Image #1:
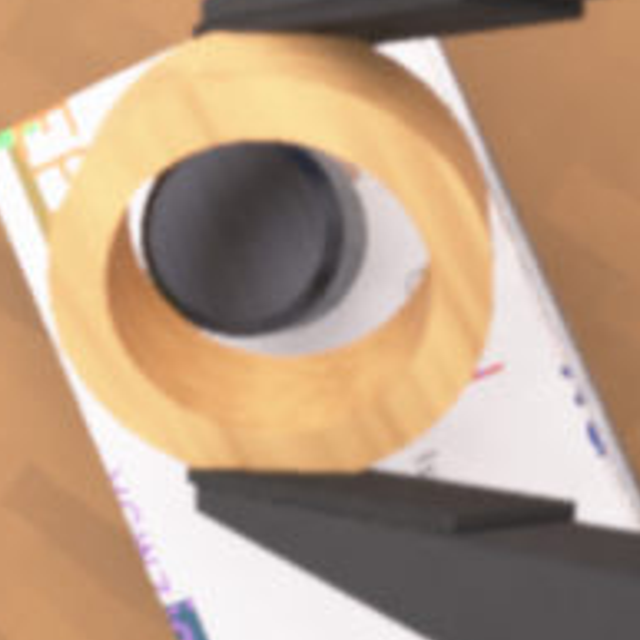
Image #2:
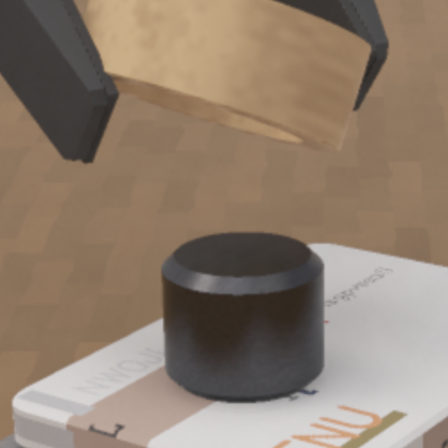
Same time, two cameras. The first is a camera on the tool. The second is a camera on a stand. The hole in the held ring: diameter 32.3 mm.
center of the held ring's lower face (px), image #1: (280, 222)
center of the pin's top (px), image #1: (236, 232)
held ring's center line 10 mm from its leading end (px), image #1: (272, 263)
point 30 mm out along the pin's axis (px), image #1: (168, 227)
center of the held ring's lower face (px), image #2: (203, 111)
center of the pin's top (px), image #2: (242, 253)
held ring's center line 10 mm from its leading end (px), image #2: (222, 49)
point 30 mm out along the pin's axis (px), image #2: (239, 64)
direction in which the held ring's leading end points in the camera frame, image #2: [-0.29, 0.95, 0.07]
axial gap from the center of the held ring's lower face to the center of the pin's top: 0.021 m
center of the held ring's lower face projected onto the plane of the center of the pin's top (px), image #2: (207, 237)
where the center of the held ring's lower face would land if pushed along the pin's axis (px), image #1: (317, 226)

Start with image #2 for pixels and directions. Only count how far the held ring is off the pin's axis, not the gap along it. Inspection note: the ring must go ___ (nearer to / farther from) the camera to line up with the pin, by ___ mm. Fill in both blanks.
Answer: Nearer to, 8 mm

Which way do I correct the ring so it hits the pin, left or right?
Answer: right

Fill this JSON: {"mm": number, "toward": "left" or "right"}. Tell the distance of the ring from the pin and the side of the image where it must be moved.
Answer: {"mm": 6, "toward": "right"}

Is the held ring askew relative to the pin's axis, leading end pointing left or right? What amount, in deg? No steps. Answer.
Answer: 18.2 degrees left

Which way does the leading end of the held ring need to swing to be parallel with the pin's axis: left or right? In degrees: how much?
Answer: 18.2 degrees right

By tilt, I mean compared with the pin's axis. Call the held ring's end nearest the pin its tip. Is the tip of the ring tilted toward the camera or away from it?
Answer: toward

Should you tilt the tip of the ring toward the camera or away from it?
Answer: away

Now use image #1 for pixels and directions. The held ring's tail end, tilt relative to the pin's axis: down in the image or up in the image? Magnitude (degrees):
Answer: 25.3 degrees down

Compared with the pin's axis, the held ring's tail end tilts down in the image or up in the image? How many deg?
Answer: 25.3 degrees down
